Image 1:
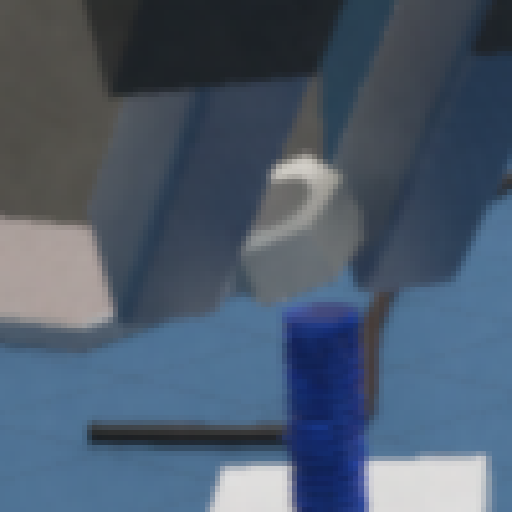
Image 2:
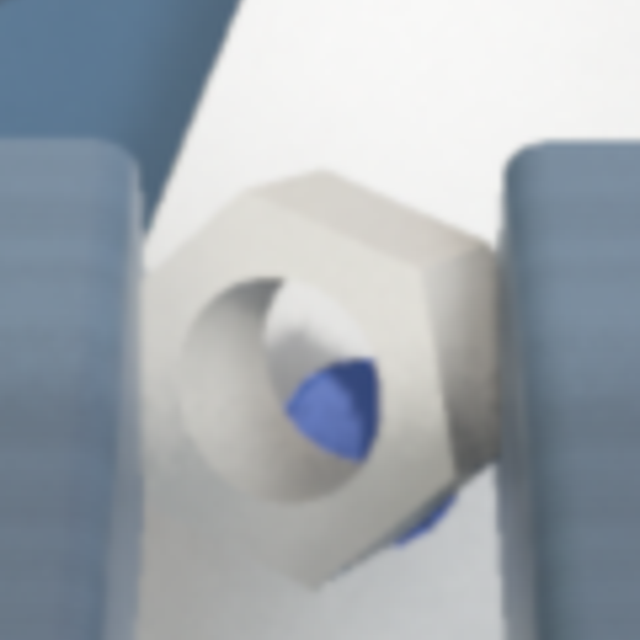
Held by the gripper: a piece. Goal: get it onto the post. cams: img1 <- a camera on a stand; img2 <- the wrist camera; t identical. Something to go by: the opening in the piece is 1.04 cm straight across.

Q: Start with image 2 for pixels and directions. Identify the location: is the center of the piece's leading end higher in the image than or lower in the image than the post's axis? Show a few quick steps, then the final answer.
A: Leading end at [360, 356], post at [371, 454]
Gap along the axis ≈ 5.6 mm
Pushed straight on, it lands at [358, 356]
Its miss has a component of 97.4 px up in the image
Scale that way ≈ 20.02 px/mm
Offset = 97.4 / 20.02 = 4.9 mm
=> Higher
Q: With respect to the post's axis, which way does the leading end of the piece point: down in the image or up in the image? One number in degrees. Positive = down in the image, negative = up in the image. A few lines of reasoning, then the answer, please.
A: Leading end at [360, 356]
10 mm back along its center line: [262, 397]
If it were straight, that would be at [363, 354]
The difference has a component of 42.9 px down in the image
At about 22.63 px/mm, that's 42.9 / 22.63 = 1.9 mm
Its tail end leans asin(1.9 / 10) = 11° that way, so its leading end points up in the image
=> -11
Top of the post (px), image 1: [320, 311]
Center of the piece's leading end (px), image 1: [300, 258]
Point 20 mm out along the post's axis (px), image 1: [313, 148]
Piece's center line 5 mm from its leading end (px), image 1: [283, 227]
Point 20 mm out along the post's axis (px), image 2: [381, 469]
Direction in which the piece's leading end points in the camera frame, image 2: [0.45, -0.14, 0.88]
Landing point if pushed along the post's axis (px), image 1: [302, 303]
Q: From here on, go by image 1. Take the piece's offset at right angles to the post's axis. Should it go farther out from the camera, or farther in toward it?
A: Farther in toward the camera, 4.4 mm.
